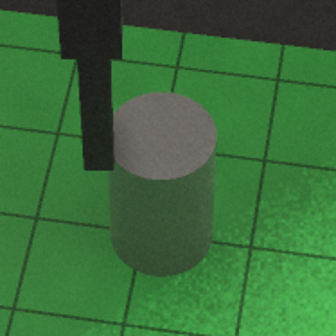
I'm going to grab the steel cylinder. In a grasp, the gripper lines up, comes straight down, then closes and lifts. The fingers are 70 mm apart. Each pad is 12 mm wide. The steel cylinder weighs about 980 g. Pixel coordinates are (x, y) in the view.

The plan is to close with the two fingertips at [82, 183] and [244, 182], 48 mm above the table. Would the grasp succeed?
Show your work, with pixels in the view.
Way in: clear.
The fingers overlap it by 26 mm from their tips.
Width at the pads: 46 mm
Once gripped, the pads press on it head-on.
Weight: about 980 g
Center of mass: [161, 186], 7 mm horizontally from the middle of where it's gripped
The pads can hold that.
Answer: Yes.
